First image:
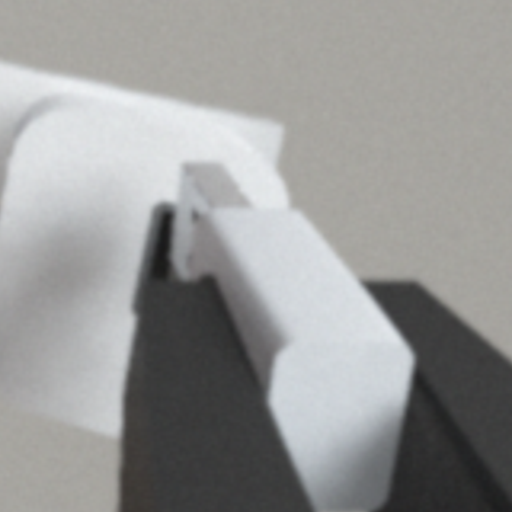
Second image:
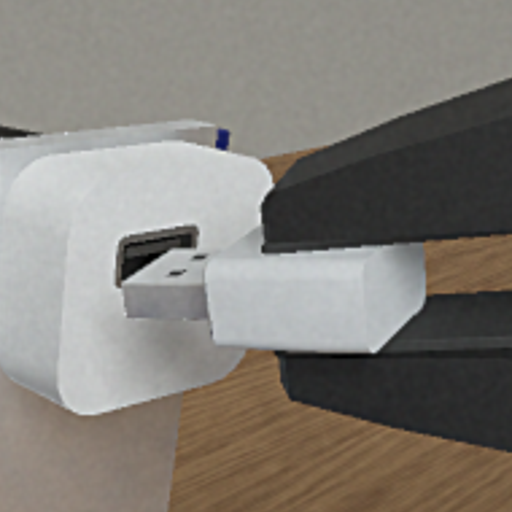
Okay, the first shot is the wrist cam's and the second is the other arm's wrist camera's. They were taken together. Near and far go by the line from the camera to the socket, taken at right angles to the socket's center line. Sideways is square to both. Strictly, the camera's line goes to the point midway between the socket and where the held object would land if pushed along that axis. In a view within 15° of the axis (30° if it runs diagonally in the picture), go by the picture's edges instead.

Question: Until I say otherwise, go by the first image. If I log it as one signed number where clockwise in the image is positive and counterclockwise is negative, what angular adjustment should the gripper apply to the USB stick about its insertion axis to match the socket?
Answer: 10°
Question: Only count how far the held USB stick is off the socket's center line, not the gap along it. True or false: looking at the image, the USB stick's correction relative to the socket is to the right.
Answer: False
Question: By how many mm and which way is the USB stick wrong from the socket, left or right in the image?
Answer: 5.3 mm right
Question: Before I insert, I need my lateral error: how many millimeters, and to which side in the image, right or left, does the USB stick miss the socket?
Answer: 5.3 mm, right
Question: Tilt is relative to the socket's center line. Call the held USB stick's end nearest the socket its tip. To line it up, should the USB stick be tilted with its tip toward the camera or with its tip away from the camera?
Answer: Tilt it 19° with its tip away from the camera.
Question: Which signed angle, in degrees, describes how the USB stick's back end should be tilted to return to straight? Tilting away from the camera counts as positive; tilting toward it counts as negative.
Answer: -19°
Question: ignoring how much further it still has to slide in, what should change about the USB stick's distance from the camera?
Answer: make it farther
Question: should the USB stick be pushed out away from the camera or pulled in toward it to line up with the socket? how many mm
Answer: pushed out away from the camera, 6.8 mm
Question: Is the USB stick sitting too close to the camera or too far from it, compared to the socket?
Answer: Too close
